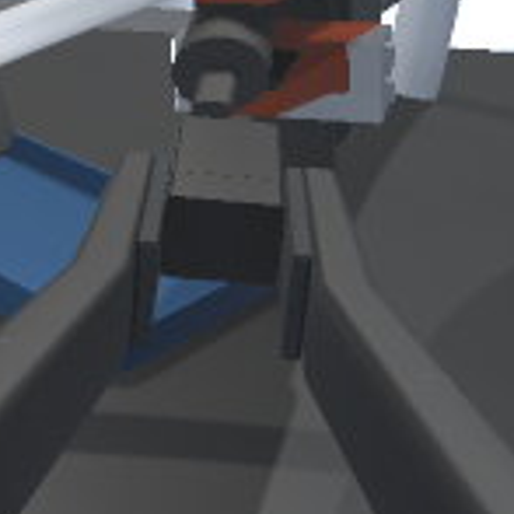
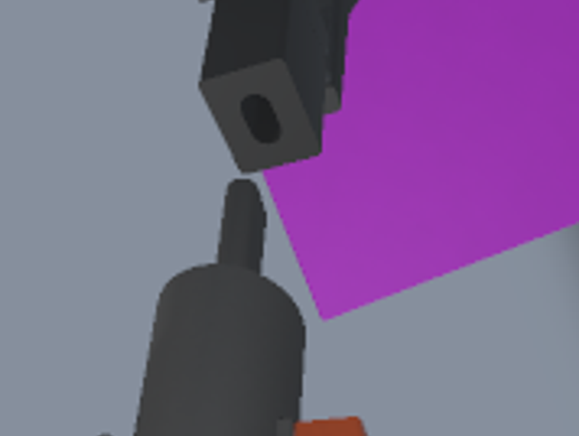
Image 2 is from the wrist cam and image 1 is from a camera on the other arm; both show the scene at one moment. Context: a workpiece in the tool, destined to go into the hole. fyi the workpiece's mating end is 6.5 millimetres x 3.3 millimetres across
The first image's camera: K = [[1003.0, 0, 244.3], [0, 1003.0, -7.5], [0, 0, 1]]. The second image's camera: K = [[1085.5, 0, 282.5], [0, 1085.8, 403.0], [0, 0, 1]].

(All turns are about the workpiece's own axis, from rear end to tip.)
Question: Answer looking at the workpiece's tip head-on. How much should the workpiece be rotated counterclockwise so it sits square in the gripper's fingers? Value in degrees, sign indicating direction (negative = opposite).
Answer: 0
